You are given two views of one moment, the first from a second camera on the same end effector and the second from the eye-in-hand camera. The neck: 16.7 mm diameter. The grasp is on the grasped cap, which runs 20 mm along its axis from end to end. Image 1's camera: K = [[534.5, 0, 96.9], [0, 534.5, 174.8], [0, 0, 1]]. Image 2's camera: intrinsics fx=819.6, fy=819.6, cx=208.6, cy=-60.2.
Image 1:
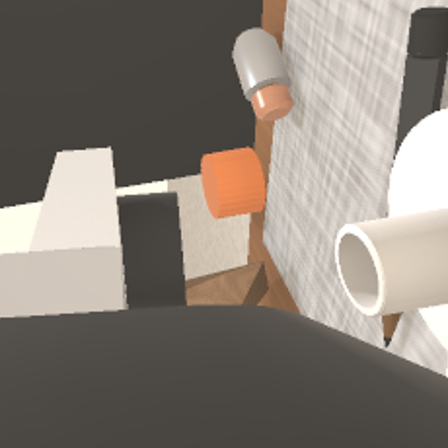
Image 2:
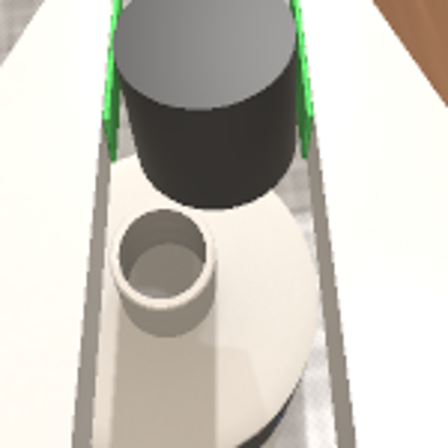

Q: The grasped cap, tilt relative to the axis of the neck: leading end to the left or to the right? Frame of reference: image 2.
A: Right

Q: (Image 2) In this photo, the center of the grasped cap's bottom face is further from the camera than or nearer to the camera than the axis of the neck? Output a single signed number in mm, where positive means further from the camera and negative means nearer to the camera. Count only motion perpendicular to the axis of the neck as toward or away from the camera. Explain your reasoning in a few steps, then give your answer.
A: Image 2: leading end at (216, 138), neck at (162, 252)
Image 1: leading end at (182, 250), neck at (357, 270)
Let g be the gap along the axis, d the offset away from image 2's camera, and s the offset to the right in image 2
s ≈ 8.9 mm
In image 2 it looks 12.2 mm out along the axis: 0.29 g + 0.95 d - 0.11 s = 12.2
In image 1 it looks 26.1 mm out along the axis: 0.91 g + 0.24 d - 0.35 s = 26.1
Solving: g = 30.9 mm, d = 4.4 mm
Answer: 4.4

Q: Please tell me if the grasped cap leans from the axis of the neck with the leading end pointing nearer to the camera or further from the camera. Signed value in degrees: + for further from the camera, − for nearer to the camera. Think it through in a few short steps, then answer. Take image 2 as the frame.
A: If it were straight, the grasped cap would be seen about 24° from end-on
It's seen about 34° from end-on
Its back end leans 34 - 24 = 10° further from the camera, so its leading end points nearer to the camera
Answer: -10

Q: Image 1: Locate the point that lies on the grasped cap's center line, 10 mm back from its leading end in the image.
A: (125, 253)

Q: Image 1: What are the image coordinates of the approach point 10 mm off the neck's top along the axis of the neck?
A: (303, 279)

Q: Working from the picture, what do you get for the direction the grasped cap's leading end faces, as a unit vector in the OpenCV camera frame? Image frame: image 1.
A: [0.99, -0.08, -0.15]

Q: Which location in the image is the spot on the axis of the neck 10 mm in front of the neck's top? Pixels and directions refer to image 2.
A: (158, 231)

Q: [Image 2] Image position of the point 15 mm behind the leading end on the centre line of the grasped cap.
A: (207, 64)

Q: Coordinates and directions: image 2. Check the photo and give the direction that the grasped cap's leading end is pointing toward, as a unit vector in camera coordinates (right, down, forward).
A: [0.08, 0.74, 0.67]

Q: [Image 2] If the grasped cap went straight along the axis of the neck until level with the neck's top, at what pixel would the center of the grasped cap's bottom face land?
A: (216, 219)

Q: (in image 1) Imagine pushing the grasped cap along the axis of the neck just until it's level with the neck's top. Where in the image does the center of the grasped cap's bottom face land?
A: (355, 219)

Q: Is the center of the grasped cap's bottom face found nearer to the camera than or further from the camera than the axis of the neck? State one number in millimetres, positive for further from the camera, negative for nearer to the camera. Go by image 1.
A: -4.5

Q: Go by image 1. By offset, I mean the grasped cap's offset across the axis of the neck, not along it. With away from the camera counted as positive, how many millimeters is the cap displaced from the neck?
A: -4.5 mm
